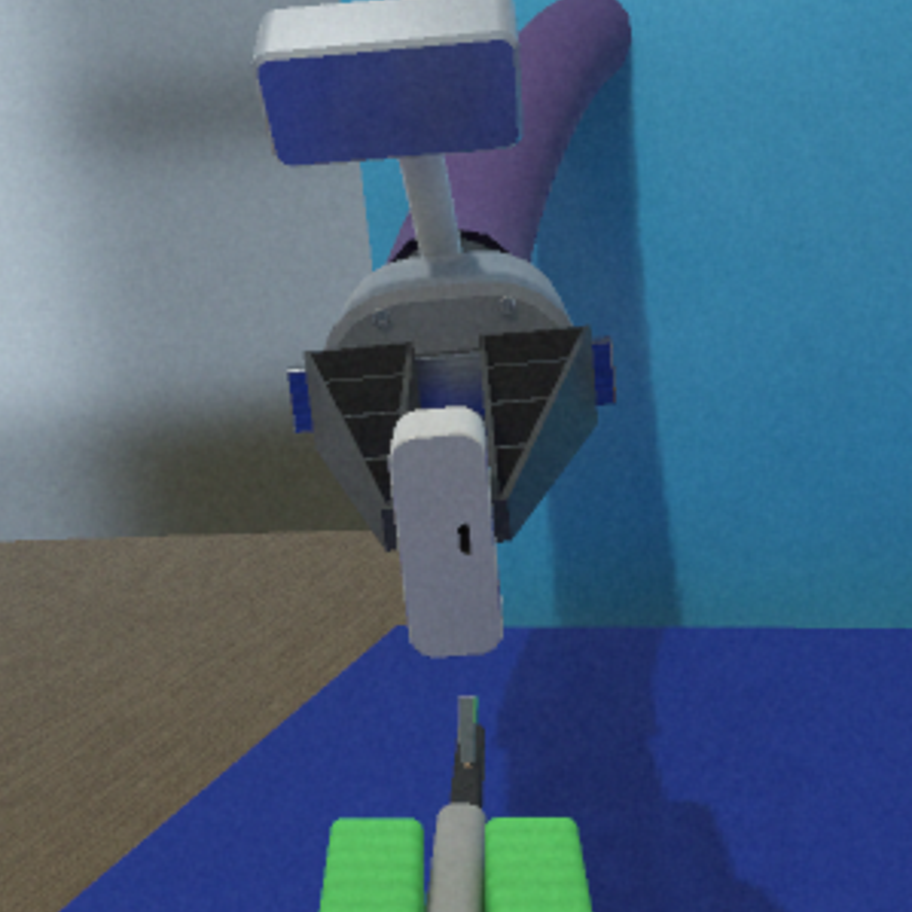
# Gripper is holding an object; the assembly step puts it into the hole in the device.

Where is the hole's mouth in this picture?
(464, 539)
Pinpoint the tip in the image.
(474, 713)
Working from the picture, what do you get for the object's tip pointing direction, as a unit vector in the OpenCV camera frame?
[0.09, -0.13, 0.99]
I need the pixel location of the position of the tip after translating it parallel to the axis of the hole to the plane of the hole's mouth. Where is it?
(470, 556)
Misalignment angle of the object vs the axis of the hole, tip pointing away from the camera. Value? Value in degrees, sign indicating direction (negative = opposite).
5
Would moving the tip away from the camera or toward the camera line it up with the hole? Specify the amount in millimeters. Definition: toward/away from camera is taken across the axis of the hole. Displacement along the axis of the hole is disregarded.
toward, 3 mm
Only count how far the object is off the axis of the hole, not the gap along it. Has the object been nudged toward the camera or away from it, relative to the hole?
Away from it
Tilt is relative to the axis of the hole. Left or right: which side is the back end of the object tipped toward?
Left
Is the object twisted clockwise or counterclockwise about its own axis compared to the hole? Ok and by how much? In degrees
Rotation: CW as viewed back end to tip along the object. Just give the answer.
clockwise, 5 degrees
